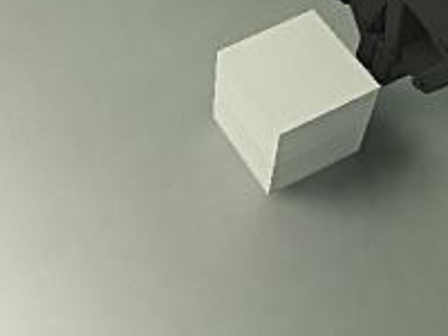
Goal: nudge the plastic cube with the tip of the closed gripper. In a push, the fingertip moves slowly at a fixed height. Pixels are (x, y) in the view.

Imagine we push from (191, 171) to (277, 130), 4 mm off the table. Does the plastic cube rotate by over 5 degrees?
No
